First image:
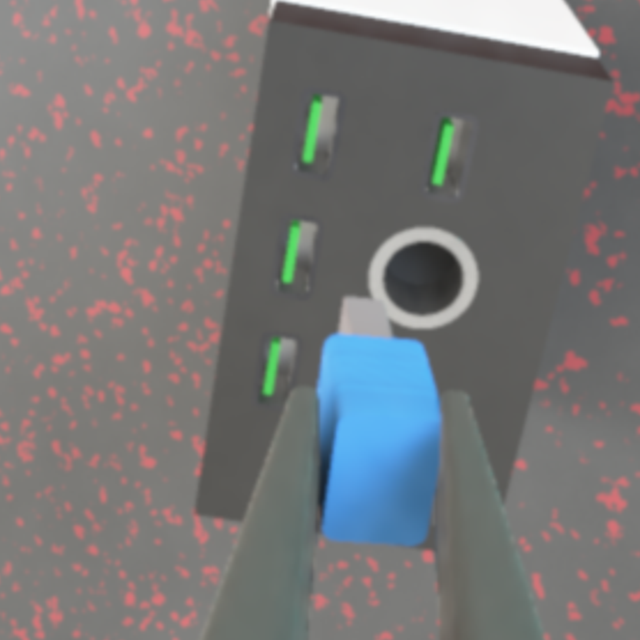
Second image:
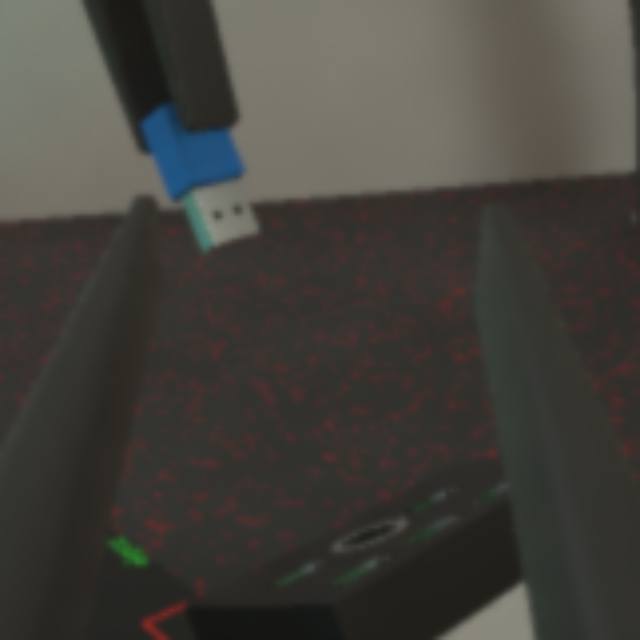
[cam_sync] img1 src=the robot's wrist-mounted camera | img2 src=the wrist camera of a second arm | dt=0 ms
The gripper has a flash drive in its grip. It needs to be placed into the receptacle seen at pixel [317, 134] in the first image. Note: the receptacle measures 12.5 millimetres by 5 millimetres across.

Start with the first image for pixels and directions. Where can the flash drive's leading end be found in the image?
[356, 346]
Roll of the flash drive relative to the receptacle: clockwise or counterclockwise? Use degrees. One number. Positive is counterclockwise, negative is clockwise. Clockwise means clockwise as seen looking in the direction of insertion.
2
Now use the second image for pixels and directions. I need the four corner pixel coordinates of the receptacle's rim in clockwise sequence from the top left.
[329, 583], [375, 558], [392, 556], [345, 583]
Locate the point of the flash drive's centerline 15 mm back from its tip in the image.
[203, 174]
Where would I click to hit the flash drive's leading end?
[232, 242]
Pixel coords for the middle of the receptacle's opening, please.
[361, 570]
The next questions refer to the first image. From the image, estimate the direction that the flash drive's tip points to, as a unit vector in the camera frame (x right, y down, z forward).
[-0.08, -0.42, 0.90]
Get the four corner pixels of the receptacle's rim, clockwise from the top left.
[308, 92], [340, 98], [327, 175], [295, 170]
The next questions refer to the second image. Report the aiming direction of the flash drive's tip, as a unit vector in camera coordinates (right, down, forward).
[0.39, 0.90, -0.19]
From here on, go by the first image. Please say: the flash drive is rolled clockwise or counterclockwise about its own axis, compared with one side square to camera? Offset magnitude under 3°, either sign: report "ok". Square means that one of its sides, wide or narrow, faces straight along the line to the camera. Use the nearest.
clockwise
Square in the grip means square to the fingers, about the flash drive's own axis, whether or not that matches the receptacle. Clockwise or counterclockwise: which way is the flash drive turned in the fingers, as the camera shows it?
clockwise
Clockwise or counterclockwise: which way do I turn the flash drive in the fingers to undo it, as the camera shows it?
counterclockwise
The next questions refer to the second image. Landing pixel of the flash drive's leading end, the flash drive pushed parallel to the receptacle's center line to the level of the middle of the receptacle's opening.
[351, 564]
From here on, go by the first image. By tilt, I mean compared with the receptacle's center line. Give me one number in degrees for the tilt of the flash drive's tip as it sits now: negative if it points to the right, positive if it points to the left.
+5°
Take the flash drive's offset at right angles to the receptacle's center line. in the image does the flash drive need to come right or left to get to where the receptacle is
left
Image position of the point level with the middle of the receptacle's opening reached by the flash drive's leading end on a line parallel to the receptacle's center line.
[357, 163]
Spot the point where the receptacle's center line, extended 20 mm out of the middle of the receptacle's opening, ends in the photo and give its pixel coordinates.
[313, 173]
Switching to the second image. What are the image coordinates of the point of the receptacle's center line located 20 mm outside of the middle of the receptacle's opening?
[325, 476]
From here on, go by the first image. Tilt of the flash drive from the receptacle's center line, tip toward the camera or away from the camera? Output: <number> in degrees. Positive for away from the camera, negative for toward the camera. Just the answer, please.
-1
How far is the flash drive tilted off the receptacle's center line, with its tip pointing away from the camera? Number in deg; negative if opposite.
-1
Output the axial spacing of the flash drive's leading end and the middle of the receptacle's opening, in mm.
69.0
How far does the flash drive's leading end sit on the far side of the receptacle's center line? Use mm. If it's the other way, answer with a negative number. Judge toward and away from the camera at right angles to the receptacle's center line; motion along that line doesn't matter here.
4.3
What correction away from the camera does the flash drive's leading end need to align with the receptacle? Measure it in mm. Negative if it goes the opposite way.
-4.3
